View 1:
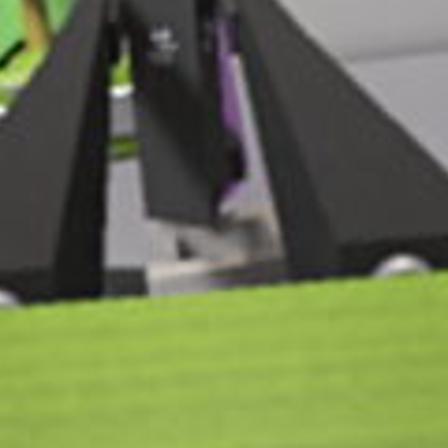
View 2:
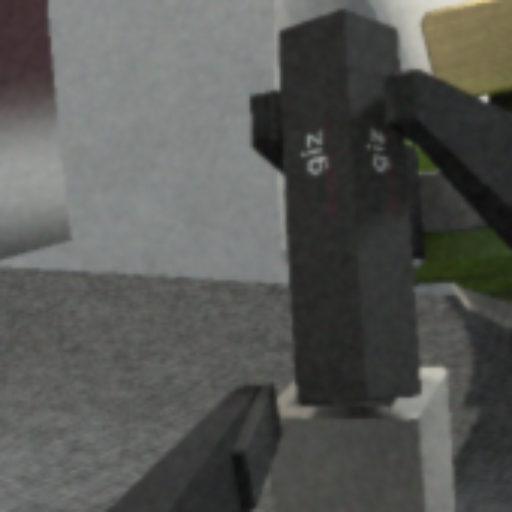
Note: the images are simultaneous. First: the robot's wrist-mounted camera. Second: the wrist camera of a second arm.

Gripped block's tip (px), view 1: (188, 203)
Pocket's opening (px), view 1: (216, 238)
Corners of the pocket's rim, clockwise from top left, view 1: (174, 230), (252, 216), (263, 247), (177, 262)
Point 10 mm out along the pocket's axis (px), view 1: (209, 194)
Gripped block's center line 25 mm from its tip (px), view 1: (180, 113)
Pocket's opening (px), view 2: (357, 391)
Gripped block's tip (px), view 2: (360, 400)
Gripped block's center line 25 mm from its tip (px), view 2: (351, 267)
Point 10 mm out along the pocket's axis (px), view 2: (353, 344)
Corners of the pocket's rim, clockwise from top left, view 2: (327, 376), (412, 377), (391, 407), (300, 406)
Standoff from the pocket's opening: 4 mm
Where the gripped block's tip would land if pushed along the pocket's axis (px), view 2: (361, 418)
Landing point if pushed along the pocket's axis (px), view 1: (191, 218)
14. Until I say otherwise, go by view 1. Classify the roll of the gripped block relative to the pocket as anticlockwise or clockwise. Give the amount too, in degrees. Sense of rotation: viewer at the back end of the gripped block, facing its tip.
22.3° clockwise
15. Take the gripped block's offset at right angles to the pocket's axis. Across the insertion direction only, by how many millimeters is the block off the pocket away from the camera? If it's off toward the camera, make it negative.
+16 mm
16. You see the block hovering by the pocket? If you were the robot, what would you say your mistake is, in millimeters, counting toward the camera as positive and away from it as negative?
-16 mm
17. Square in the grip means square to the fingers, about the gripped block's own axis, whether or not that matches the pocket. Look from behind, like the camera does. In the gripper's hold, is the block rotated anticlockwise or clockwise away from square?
It's rotated clockwise by 20.4 degrees.
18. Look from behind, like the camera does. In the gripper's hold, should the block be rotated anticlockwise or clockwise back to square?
It should be rotated anticlockwise by 20.4 degrees.
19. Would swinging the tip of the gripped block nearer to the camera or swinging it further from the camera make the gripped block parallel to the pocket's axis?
Nearer
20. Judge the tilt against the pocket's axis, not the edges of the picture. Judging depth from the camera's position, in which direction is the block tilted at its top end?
Toward the camera's position
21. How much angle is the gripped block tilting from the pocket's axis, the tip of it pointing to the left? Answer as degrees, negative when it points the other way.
4.3
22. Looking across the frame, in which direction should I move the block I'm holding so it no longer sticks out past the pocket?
To the right.
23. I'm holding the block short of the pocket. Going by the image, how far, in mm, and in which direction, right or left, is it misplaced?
5 mm, left
